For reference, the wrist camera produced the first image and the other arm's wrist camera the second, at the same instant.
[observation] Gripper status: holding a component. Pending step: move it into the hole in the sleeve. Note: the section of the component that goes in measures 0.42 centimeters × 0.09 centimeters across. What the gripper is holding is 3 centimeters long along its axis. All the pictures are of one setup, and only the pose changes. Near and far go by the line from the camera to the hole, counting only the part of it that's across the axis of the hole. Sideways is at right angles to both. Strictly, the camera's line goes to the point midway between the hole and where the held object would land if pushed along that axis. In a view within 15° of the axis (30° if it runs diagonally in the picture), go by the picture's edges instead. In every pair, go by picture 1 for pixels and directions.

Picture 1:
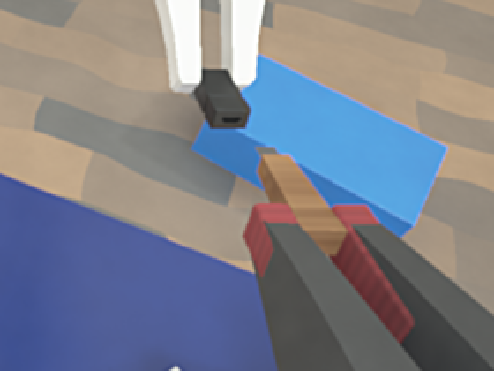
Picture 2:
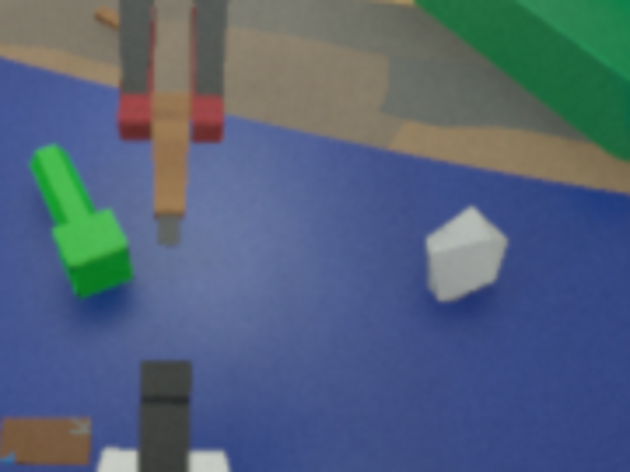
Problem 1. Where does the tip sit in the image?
[264, 148]

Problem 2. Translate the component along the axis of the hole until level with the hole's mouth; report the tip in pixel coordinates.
[236, 101]

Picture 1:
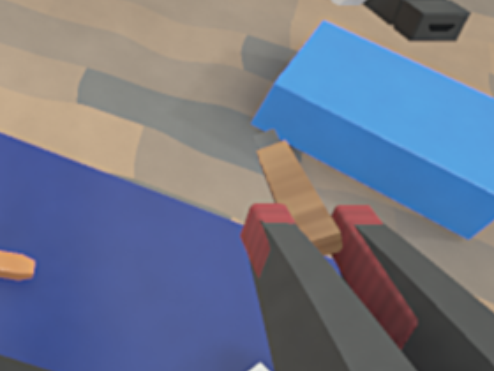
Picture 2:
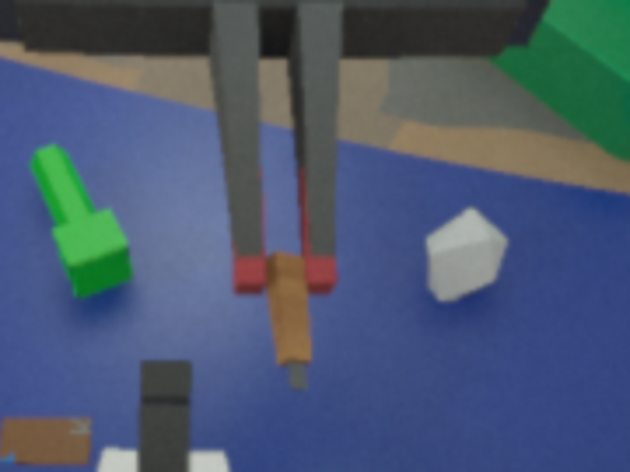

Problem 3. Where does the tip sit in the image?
[263, 133]

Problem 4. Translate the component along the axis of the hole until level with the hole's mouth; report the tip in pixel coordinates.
[263, 133]

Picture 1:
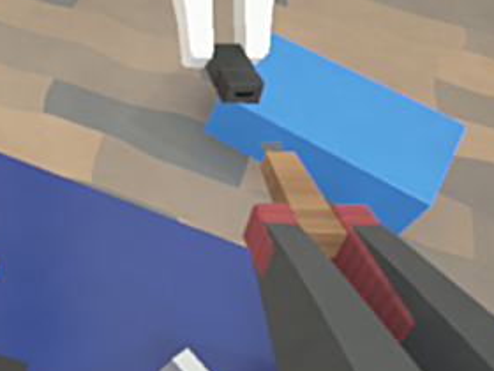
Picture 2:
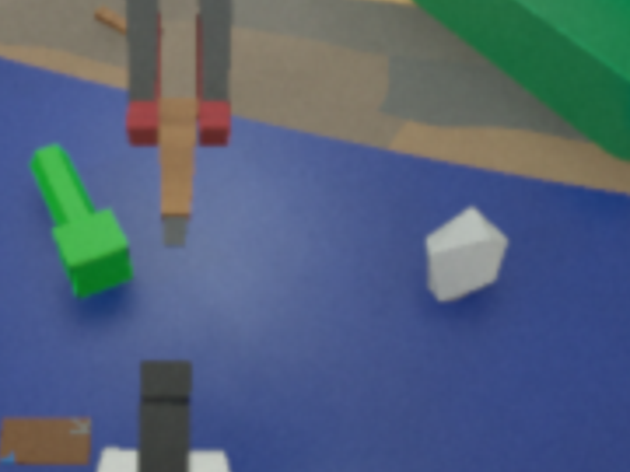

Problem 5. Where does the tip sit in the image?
[268, 143]

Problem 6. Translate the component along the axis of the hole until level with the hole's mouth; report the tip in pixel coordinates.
[240, 92]
